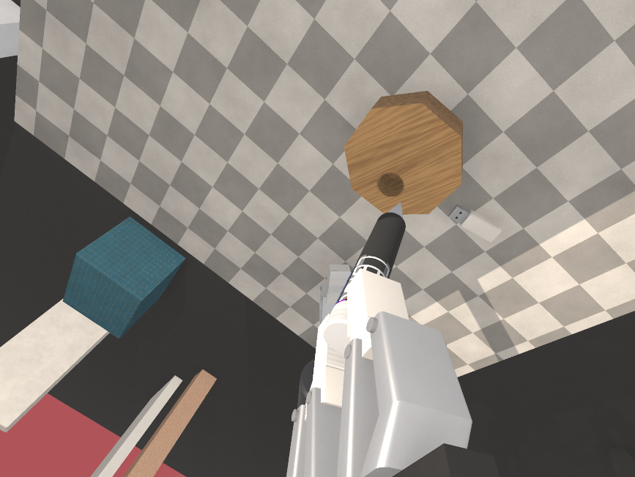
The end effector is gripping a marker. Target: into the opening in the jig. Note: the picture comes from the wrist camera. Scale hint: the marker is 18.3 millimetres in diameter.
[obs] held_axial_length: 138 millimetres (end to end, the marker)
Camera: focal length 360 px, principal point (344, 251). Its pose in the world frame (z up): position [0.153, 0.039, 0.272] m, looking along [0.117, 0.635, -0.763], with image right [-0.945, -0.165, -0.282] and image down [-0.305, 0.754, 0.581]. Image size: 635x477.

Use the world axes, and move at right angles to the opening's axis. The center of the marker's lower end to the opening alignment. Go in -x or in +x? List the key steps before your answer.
Move right ≈ -11.2 mm, along [-1.00, 0.07, 0.00]
Move away from the camera ≈ -2.0 mm, along [0.07, 1.00, 0.00]
x: -11.2 × -1.0 + -2.0 × 0.07 = 11.1 mm
=> +x
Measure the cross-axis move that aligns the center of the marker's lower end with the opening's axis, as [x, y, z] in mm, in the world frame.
[11.1, -2.7, 0.0]
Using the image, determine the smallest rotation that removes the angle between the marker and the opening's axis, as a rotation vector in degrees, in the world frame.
[-6, -1, 0]
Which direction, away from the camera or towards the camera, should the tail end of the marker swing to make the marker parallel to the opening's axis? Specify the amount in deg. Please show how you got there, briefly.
Leading end at (400, 203)
50 mm back along its center line: (386, 236)
If it were straight, that would be at (386, 243)
The difference has a component of 7.1 px towards the camera
At about 1.36 px/mm, that's 7.1 / 1.36 = 5.2 mm
Its tail end leans asin(5.2 / 50) = 6° that way, so its leading end points away from the camera
=> away, 6°
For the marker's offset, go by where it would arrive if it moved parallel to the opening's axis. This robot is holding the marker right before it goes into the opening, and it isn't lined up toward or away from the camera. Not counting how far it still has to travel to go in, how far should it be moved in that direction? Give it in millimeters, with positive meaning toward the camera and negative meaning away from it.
+2.0 mm
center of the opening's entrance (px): (390, 185)
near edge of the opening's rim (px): (394, 174)
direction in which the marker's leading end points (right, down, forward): [0.29, -0.49, 0.82]
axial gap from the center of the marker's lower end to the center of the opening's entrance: 16.0 mm
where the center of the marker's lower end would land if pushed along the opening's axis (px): (403, 193)
